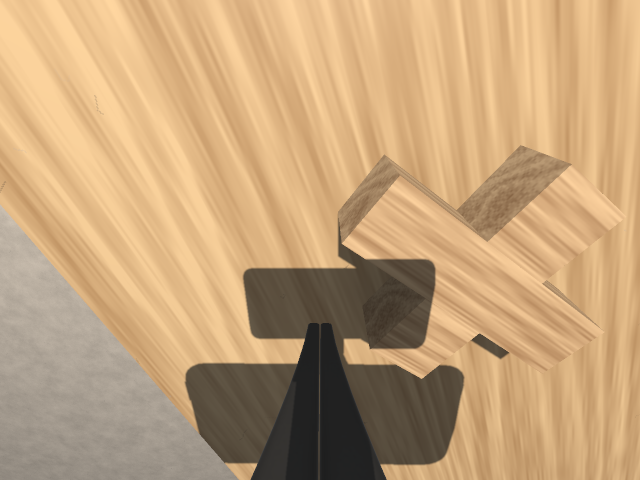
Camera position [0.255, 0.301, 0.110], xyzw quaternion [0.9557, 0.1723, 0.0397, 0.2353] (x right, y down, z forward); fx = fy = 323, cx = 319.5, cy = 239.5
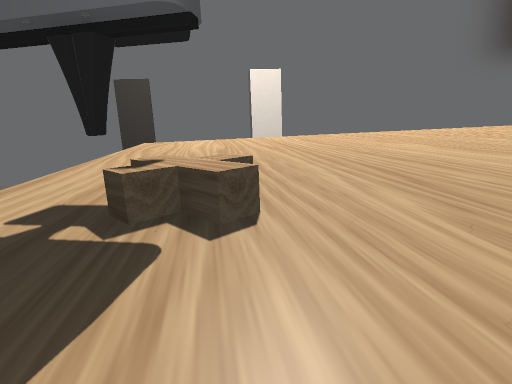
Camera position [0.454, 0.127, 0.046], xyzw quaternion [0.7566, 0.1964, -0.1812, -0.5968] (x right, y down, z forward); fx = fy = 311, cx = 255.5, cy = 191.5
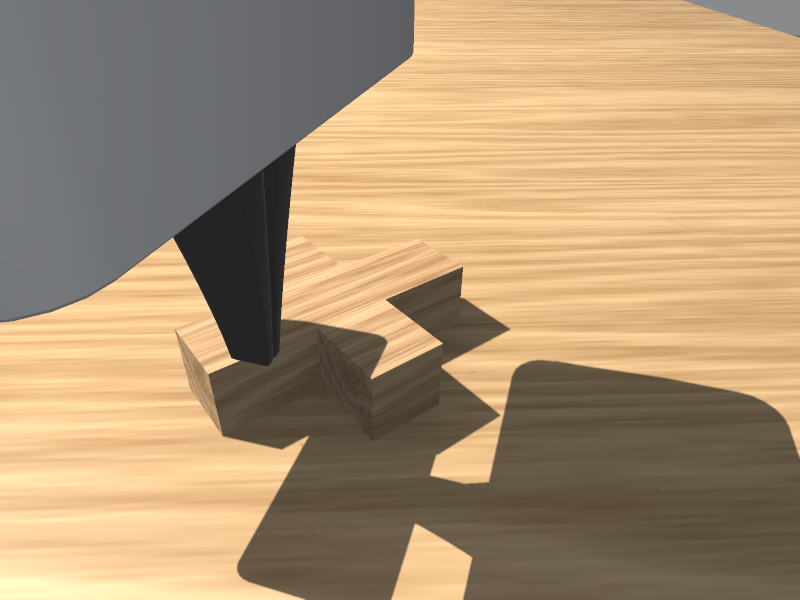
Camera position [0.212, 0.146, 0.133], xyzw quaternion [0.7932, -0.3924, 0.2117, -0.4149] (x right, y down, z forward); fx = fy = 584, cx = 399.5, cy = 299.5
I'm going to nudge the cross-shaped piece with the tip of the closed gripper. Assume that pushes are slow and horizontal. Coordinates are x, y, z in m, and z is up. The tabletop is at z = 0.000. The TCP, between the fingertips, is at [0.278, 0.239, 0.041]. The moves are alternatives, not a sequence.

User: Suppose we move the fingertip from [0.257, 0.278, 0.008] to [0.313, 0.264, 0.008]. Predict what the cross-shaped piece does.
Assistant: It slides along with almost no turn.

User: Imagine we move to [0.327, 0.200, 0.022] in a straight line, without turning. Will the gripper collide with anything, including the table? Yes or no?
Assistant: No

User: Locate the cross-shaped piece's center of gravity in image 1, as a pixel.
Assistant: [467, 270]
